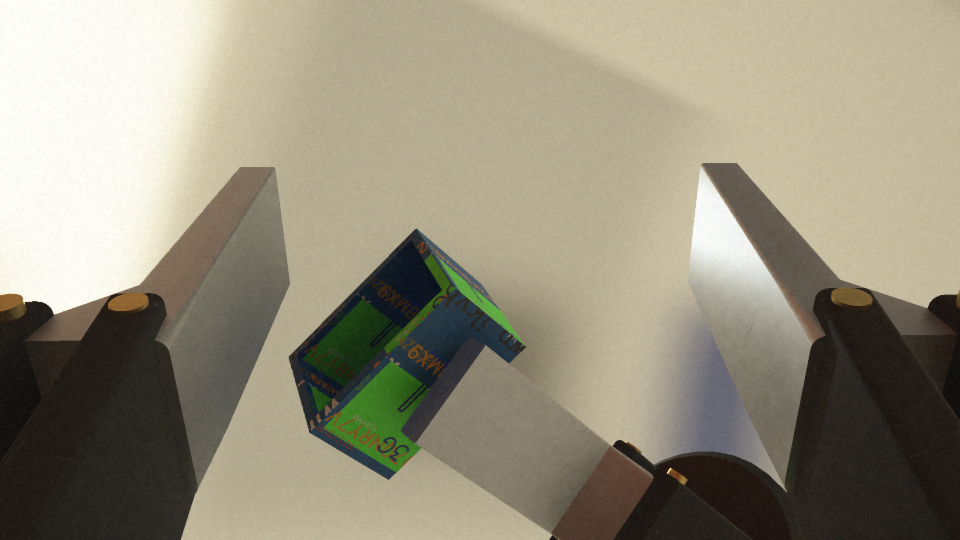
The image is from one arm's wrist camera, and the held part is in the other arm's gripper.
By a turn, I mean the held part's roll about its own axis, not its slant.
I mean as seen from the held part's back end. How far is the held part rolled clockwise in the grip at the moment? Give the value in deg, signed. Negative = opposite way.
-17

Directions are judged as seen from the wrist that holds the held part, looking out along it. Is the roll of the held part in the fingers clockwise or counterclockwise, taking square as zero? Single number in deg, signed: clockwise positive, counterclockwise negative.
-17
